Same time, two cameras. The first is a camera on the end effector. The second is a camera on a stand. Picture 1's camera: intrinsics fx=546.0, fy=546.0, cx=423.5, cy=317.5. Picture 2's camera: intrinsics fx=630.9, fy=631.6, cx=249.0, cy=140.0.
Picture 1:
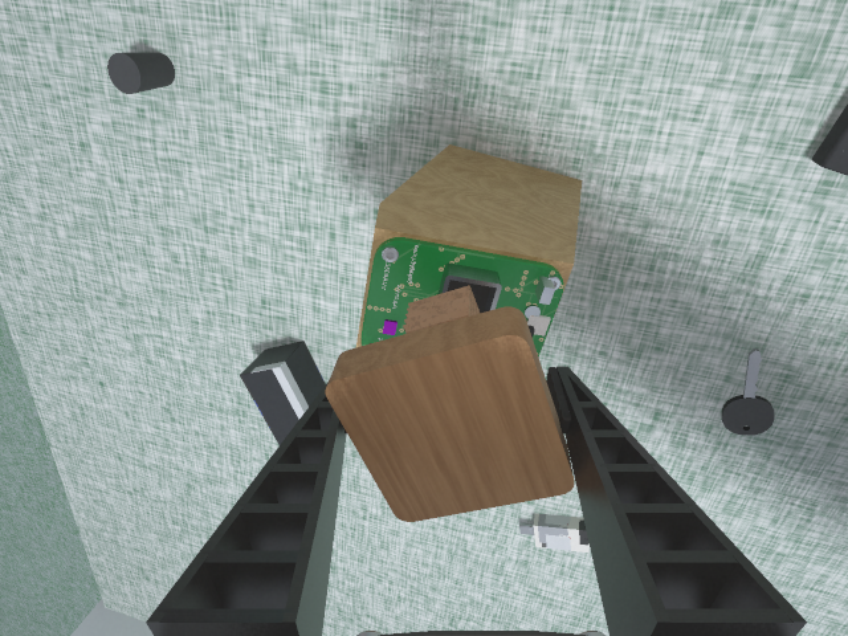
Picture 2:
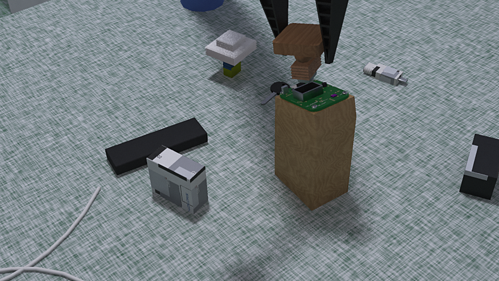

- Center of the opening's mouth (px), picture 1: (465, 314)
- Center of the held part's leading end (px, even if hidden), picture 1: (460, 332)
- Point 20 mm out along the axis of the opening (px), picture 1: (468, 347)
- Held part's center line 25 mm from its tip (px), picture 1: (457, 377)
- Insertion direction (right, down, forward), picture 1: [0.00, -0.53, 0.85]
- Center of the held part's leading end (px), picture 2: (307, 78)
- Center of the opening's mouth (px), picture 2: (307, 87)
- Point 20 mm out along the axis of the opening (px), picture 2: (304, 70)
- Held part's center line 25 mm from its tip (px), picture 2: (305, 57)
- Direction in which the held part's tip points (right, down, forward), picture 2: [0.12, 0.84, 0.52]
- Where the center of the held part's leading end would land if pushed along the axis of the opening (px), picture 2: (308, 88)
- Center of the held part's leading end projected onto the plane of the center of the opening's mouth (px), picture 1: (458, 314)
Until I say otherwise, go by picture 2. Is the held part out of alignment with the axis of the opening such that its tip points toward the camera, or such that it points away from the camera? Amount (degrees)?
4° away
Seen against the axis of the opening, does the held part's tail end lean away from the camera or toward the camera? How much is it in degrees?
4° toward
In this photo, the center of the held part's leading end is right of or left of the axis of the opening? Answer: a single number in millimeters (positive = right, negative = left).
+2
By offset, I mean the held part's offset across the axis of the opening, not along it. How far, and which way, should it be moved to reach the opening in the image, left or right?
2 mm left
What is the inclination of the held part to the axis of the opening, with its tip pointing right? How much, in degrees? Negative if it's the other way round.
-3
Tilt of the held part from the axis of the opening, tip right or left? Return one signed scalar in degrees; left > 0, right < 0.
+3
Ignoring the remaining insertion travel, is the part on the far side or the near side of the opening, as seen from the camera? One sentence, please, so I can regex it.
It is on the near side.
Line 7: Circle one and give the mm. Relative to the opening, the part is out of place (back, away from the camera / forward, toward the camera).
Forward, toward the camera, 2 mm
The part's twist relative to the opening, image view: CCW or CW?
CCW
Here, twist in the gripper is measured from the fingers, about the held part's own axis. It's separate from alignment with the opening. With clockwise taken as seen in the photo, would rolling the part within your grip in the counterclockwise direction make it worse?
Yes
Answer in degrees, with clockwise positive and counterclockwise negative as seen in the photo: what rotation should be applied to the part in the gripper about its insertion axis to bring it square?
+21°
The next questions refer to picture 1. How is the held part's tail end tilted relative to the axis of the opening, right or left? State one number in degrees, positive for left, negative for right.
+5
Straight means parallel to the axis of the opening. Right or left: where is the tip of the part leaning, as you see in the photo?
right
